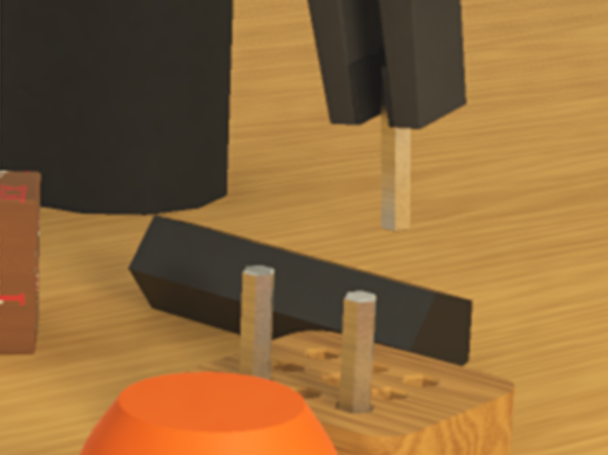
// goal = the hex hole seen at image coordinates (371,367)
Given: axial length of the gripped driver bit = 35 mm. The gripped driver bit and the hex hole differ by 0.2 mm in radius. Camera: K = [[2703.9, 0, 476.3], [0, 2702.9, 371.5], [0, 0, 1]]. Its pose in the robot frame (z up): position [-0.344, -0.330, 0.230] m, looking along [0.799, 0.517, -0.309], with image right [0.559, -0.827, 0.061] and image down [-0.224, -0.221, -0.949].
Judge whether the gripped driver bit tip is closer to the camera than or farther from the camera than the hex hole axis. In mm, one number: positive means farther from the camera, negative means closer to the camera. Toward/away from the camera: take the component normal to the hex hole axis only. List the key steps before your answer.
Tip at (395, 227), hex hole at (371, 367)
Gap along the axis ≈ 32.4 mm
Pushed straight in, it lands at (388, 360)
Its miss has a component of 7.0 px farther from the camera
Scale that way ≈ 1.32 px/mm
Offset = 7.0 / 1.32 = 5.3 mm
Answer: 5.3
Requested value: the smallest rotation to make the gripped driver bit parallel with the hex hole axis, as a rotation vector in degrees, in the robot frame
[0, 6, 0]
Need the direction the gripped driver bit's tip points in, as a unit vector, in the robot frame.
[0.10, 0.01, -1.00]
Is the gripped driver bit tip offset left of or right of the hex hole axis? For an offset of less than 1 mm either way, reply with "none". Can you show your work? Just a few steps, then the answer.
Tip at (395, 227), hex hole at (371, 367)
Gap along the axis ≈ 32.4 mm
Pushed straight in, it lands at (388, 360)
Its miss has a component of 17.0 px right
Scale that way ≈ 4.29 px/mm
Offset = 17.0 / 4.29 = 4.0 mm
Answer: Right
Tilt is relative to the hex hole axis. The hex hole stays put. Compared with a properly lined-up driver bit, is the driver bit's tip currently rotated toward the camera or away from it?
The tip is rotated 5° away from the camera.
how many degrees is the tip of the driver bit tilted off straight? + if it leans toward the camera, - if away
-5°
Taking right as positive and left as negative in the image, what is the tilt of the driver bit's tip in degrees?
3°
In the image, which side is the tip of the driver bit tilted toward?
Right
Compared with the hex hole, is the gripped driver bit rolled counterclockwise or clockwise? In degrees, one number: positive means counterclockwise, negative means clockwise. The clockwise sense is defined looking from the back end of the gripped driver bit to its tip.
3
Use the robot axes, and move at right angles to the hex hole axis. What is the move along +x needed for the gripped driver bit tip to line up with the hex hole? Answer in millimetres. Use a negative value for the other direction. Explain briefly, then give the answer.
Move right ≈ -4.0 mm, along [0.57, -0.82, 0.00]
Move farther from the camera ≈ -5.3 mm, along [0.82, 0.57, 0.00]
x: -4.0 × 0.57 + -5.3 × 0.82 = -6.6 mm
Answer: -6.6
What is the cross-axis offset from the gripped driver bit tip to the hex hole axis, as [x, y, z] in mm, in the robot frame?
[-6.6, 0.2, 0.0]
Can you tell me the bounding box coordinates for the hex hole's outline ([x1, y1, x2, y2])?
[355, 361, 387, 372]
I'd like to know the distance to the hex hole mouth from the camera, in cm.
62.8 cm
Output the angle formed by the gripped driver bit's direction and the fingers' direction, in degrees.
7 degrees
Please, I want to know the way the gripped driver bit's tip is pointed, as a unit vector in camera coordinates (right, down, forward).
[-0.01, 0.92, 0.39]
